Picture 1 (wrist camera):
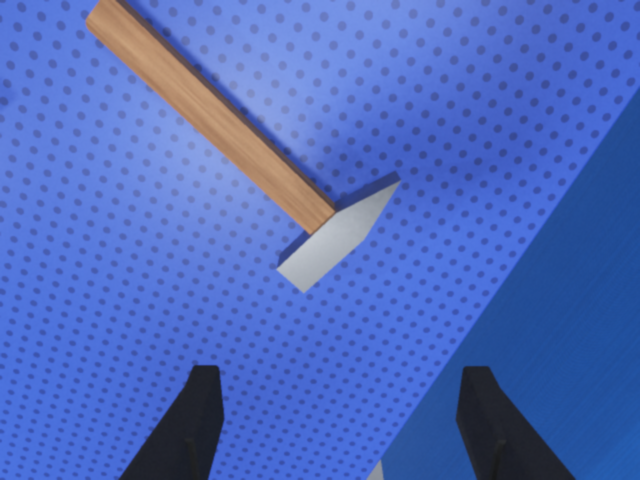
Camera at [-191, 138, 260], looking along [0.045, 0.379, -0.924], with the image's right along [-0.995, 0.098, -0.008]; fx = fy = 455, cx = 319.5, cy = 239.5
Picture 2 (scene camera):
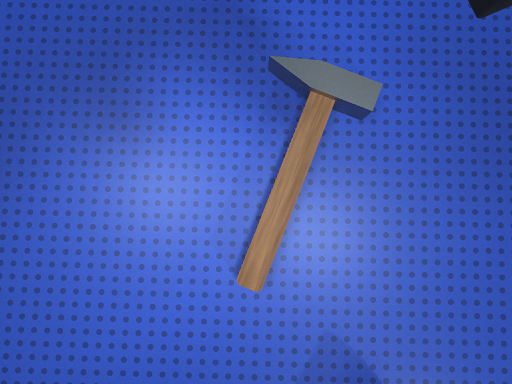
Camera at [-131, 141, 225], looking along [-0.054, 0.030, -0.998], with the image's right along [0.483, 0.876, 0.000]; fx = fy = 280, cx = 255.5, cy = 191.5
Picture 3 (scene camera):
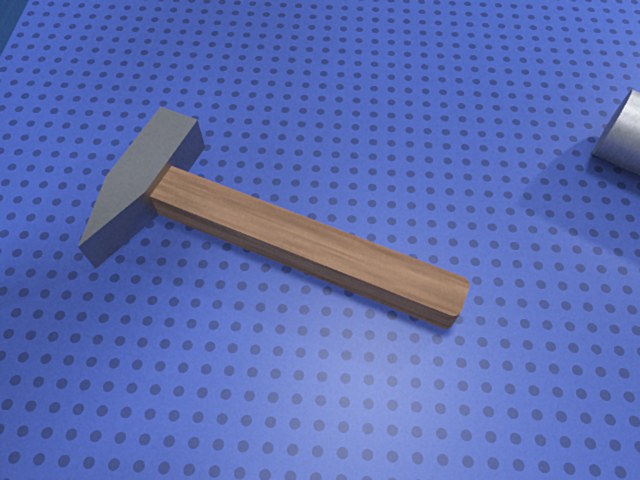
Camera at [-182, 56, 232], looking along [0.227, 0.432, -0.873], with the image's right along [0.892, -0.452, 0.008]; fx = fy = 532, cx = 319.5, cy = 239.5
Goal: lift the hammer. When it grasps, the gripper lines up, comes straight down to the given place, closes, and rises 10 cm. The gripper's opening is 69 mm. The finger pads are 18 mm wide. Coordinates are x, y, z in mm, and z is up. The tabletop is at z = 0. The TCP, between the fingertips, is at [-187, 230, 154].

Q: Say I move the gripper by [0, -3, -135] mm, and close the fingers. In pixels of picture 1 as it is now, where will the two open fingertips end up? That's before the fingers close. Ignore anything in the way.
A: [270, 222] and [392, 222]

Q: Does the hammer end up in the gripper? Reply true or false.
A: true

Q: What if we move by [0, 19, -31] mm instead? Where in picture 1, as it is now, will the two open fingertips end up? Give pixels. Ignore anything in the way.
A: [248, 376] and [434, 377]

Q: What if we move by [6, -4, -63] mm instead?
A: [238, 282] and [403, 282]

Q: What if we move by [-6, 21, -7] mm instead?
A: [255, 430] and [469, 431]

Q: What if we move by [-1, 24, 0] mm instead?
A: [240, 452] and [462, 453]
